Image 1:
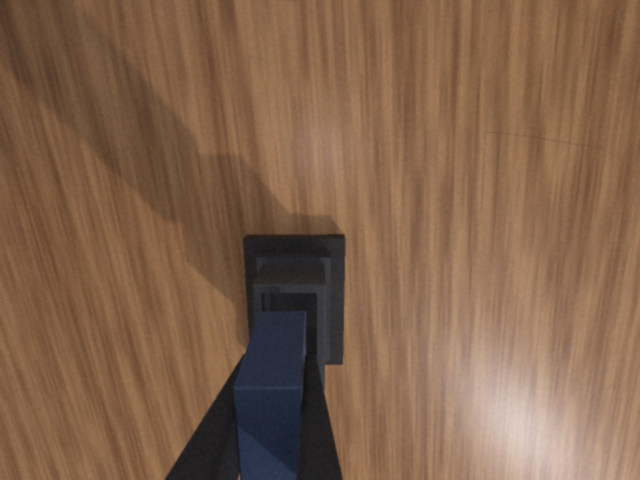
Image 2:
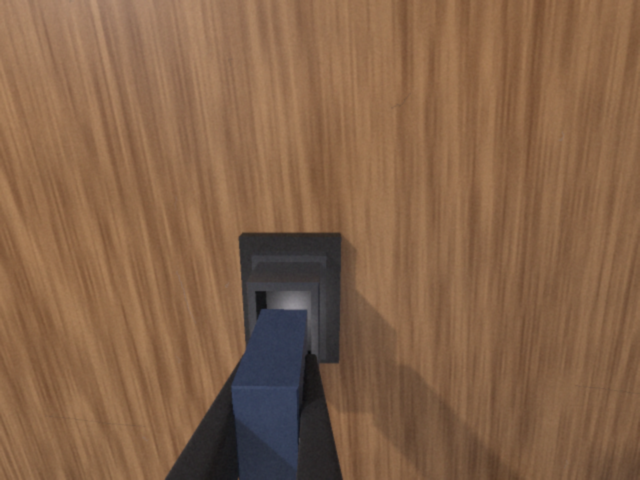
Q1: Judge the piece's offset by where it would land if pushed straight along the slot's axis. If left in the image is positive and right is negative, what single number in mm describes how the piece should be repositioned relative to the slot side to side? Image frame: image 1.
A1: -1.0 mm
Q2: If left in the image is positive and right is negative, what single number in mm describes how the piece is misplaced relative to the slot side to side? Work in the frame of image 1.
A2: +1.0 mm
